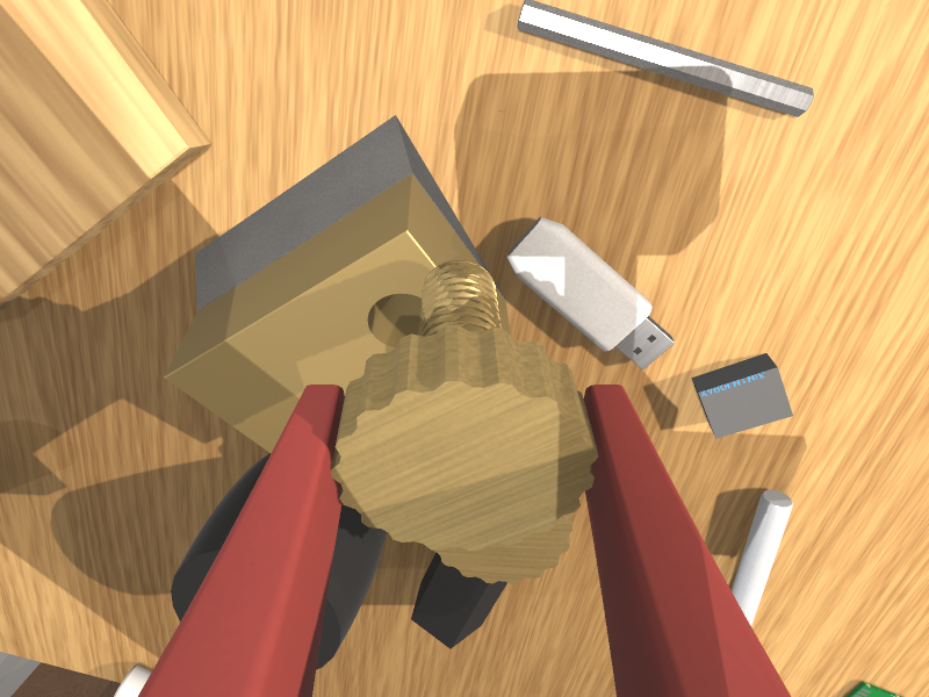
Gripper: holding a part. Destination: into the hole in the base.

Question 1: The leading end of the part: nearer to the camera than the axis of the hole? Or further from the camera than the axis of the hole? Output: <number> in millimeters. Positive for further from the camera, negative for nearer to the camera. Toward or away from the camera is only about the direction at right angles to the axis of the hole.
-15.9
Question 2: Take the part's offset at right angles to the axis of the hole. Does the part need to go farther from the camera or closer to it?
Farther from the camera, by 15.9 mm.
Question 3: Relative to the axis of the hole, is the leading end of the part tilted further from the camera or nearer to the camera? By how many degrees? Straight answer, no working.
Further, 2°
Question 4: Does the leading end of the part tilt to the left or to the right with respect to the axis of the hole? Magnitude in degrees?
Right, 1°
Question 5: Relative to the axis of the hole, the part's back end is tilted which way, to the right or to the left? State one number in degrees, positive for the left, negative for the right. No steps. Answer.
1
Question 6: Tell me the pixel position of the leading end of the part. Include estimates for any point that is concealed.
(459, 290)
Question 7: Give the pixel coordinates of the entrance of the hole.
(403, 322)
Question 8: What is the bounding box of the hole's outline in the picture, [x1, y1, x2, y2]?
[367, 293, 438, 348]
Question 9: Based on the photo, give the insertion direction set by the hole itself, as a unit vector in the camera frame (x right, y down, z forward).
[-0.03, -0.66, 0.75]
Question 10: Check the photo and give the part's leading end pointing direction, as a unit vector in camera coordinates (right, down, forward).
[-0.03, -0.63, 0.77]
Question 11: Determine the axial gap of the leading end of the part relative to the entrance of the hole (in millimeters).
8.7 mm
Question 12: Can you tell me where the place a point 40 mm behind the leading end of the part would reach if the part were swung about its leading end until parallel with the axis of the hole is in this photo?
(465, 437)
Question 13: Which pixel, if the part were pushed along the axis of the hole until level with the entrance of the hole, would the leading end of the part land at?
(458, 267)
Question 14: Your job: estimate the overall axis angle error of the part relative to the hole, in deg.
2°
